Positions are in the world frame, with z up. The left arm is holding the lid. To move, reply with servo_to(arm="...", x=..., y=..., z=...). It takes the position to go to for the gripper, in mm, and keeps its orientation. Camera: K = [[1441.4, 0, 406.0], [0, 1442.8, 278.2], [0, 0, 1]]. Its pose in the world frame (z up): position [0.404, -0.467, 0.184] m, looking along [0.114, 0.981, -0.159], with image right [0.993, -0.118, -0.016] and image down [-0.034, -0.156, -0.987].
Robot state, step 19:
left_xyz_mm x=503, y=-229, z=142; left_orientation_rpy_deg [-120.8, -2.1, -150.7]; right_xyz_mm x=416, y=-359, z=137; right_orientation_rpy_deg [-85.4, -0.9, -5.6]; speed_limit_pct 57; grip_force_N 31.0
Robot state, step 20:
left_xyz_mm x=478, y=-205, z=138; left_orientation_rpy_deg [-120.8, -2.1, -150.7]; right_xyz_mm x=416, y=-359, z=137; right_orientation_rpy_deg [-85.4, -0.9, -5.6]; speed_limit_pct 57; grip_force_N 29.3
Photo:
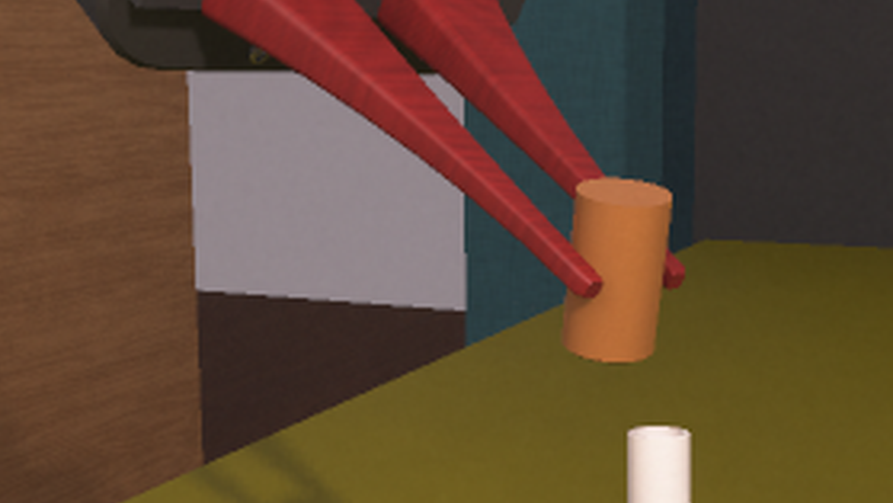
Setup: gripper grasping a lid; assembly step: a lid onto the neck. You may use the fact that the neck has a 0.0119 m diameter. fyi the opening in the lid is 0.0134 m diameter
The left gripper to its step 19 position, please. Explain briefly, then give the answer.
Now at x=478, y=-205, z=138
Move by x=25, y=-24, z=4
x: 478 + 25 = 503
y: -205 - 24 = -229
z: 138 + 4 = 142
=> servo_to(arm="left", x=503, y=-229, z=142)
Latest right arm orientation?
[-85.4, -0.9, -5.6]
